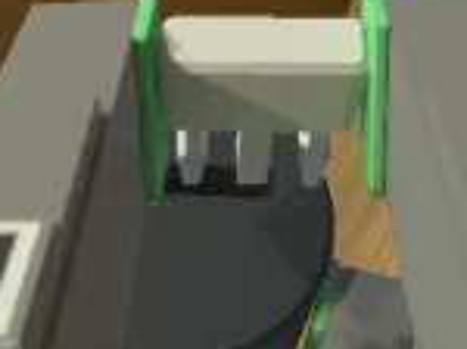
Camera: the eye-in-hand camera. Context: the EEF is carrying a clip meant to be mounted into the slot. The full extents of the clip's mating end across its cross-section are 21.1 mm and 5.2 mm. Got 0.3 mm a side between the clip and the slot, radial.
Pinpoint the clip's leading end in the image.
(250, 169)
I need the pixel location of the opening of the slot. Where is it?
(208, 180)
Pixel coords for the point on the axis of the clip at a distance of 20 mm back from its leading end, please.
(258, 93)
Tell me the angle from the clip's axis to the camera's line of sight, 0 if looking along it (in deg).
29
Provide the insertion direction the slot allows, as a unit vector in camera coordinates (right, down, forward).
[-0.01, 0.46, 0.89]
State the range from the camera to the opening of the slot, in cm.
19.1 cm
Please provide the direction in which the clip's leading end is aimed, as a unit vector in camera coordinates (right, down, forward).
[0.05, 0.46, 0.89]
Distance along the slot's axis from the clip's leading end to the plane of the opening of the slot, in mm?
21.0 mm
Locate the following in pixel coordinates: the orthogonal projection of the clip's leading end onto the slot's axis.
(219, 112)
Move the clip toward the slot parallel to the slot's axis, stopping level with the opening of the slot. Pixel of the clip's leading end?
(236, 233)
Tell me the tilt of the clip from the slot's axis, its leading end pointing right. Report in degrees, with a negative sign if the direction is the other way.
+3
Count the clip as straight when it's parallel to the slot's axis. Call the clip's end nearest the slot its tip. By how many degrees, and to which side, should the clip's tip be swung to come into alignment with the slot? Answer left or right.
3 degrees, left
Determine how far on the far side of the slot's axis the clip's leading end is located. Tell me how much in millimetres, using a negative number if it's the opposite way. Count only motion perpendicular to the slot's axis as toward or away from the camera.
-8.4
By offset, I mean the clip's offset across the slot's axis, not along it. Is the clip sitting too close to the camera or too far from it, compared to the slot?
Too close
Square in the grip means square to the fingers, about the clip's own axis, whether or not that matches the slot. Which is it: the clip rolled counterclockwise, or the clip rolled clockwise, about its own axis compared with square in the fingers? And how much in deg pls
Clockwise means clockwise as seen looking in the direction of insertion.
0 degrees
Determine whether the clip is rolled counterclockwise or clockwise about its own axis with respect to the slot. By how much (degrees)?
0 degrees
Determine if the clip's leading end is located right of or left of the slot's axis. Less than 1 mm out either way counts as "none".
right
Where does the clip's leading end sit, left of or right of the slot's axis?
right
